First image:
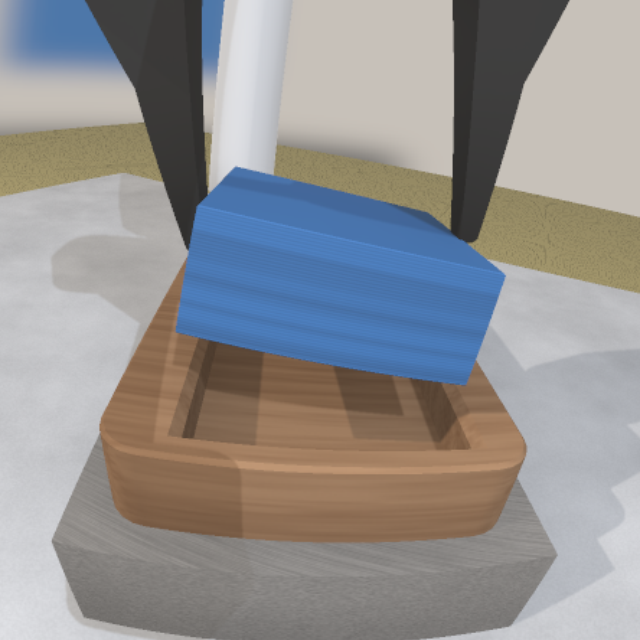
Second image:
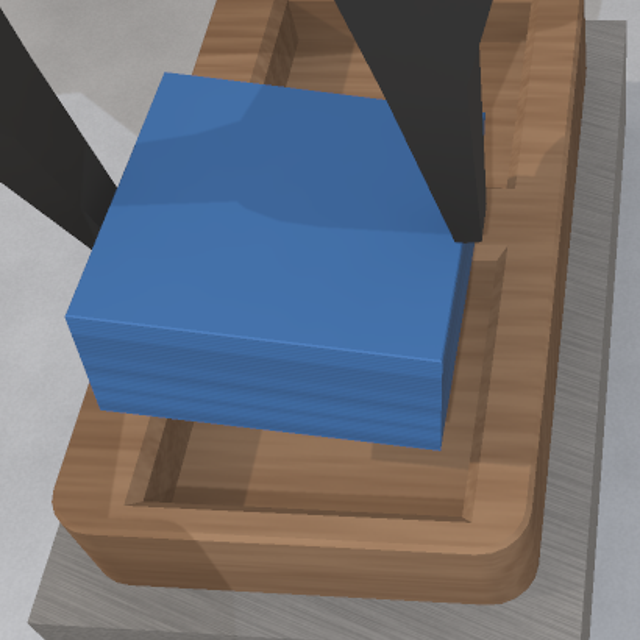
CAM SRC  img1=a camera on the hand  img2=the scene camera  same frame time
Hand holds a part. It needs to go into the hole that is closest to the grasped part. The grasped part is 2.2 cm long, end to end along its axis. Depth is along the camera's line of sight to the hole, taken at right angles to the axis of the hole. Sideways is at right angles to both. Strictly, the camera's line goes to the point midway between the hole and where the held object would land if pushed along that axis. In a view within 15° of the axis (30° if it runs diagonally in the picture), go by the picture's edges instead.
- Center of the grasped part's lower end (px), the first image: [318, 307]
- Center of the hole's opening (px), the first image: [323, 363]
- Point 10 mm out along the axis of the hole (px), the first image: [329, 323]
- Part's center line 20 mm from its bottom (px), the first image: [341, 220]
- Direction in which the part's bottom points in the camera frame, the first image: [-0.25, 0.95, 0.17]
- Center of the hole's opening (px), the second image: [326, 368]
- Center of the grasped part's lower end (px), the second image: [304, 303]
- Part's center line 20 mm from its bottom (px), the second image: [293, 216]
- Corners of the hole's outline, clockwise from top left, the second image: [211, 245], [495, 253], [460, 511], [138, 495]
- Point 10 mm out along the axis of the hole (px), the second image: [313, 332]
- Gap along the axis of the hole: 11.3 mm
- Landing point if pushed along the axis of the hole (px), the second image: [319, 344]
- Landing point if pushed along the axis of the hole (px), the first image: [313, 351]
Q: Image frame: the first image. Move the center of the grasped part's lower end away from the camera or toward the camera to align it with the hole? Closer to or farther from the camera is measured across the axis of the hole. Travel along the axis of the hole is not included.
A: Toward
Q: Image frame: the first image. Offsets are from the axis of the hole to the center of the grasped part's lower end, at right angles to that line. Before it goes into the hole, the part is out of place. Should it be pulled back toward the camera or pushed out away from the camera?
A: Pulled back
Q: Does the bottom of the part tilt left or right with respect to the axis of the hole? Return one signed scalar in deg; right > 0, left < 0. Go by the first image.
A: -7
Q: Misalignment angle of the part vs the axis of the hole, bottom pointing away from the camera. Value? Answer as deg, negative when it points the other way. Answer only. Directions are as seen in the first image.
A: -4
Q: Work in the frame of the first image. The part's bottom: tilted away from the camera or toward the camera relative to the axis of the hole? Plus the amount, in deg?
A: Toward, 4°
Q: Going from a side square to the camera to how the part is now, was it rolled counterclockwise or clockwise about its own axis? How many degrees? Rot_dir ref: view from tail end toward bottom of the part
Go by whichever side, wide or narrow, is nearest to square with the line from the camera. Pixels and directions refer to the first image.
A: Counterclockwise, 8°
